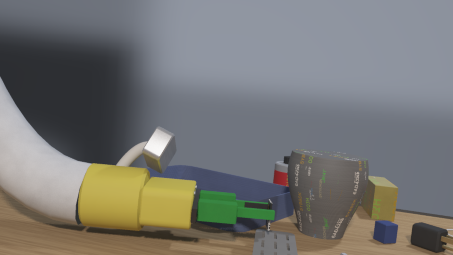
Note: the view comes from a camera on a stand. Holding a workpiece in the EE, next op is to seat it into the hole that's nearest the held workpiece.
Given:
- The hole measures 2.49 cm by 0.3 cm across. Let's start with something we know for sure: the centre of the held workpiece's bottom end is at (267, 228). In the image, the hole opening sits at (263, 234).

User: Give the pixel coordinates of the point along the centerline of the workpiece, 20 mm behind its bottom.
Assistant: (269, 211)
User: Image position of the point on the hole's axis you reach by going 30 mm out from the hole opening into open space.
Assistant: (266, 209)
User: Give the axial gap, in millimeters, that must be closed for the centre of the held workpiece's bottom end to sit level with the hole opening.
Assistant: 7.5 mm
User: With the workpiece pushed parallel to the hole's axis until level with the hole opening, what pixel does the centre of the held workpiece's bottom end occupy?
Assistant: (266, 234)
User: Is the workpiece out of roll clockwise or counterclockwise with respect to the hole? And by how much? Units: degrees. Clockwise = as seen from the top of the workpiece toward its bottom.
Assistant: 7.1 degrees counterclockwise
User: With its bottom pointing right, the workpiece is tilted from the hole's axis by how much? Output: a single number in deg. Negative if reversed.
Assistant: -0.4
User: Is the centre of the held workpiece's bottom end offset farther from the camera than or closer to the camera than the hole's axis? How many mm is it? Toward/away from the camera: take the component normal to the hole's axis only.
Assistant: Can't tell exactly from this view: probably between 6.0 mm closer and 11.0 mm farther. A closer look or another angle would help.
